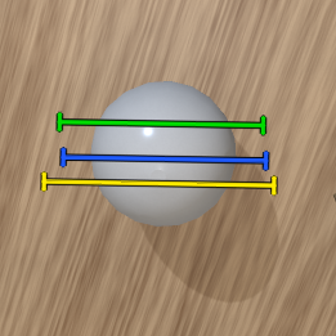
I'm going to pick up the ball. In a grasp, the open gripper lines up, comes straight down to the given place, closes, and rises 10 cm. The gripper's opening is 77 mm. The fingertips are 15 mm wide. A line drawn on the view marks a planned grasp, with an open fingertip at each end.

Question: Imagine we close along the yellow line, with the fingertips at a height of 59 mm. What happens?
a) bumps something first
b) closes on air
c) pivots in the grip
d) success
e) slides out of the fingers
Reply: b
